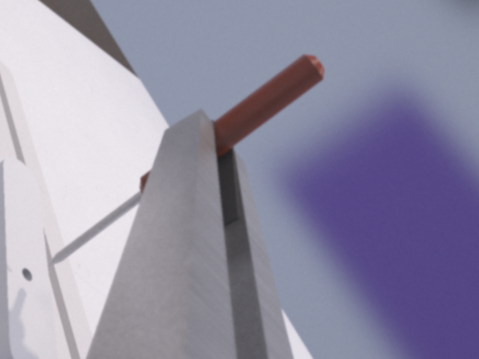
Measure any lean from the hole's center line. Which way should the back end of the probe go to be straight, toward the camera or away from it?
Away from the camera, by 1.5°.

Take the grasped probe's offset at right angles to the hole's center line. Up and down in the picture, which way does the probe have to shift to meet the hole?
Up

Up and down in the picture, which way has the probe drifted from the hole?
Down

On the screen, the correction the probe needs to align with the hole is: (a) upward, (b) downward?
(a) upward

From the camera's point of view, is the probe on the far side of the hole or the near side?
The near side

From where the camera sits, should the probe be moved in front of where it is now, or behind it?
behind

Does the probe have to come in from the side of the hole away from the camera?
No
